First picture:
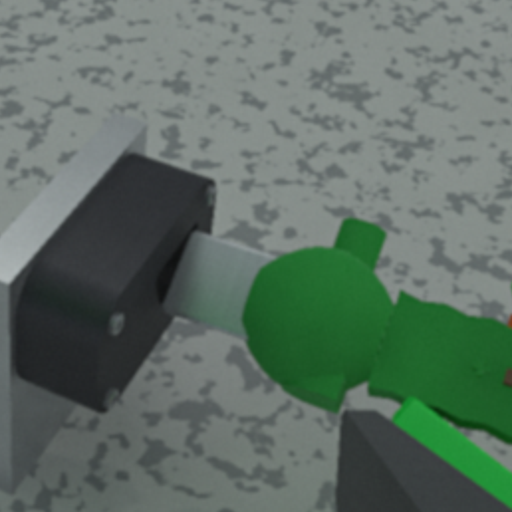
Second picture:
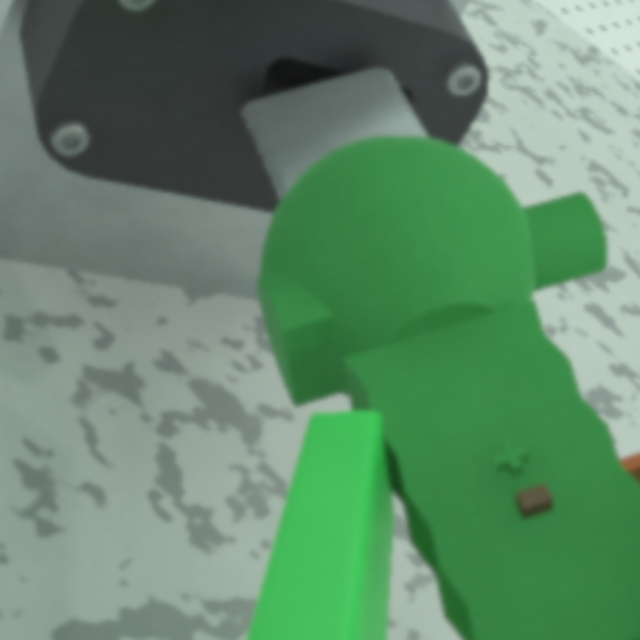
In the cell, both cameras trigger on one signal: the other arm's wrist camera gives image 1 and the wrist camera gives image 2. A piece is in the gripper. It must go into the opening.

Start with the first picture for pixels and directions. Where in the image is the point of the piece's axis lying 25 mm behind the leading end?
(296, 314)
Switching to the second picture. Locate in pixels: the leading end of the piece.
(317, 112)
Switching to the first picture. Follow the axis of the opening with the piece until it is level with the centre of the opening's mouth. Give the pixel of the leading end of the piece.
(171, 272)
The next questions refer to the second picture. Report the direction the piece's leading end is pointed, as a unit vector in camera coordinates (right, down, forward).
[-0.39, -0.72, 0.57]
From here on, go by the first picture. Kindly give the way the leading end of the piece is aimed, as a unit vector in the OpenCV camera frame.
[-0.88, -0.28, 0.38]
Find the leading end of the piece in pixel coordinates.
(180, 276)
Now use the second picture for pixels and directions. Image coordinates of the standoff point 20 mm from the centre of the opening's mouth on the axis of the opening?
(374, 213)
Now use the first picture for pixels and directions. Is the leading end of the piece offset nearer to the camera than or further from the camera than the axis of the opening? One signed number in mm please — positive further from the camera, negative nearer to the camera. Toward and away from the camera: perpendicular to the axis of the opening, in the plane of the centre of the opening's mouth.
-2.1
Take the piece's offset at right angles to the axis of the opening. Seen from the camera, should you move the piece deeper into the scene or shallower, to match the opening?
Deeper
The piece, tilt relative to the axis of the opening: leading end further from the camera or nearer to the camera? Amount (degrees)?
0 degrees
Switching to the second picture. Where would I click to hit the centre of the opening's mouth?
(328, 109)
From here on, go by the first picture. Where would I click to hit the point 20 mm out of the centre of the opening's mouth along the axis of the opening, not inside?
(265, 300)
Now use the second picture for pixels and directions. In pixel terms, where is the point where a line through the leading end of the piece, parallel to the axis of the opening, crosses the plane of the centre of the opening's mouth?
(313, 102)
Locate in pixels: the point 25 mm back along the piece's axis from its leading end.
(385, 245)
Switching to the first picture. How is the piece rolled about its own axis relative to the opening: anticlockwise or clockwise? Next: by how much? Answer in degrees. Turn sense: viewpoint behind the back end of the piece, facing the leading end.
Anticlockwise, 32 degrees
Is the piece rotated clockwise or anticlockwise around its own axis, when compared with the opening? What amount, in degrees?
Anticlockwise, 32 degrees
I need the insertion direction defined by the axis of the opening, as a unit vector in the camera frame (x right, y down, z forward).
[-0.87, -0.32, 0.39]
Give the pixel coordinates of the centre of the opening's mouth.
(176, 267)
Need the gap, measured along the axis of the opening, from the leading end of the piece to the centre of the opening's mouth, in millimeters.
2.2 mm
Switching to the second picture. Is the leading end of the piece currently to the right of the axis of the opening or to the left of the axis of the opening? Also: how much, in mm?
Left, 1.4 mm
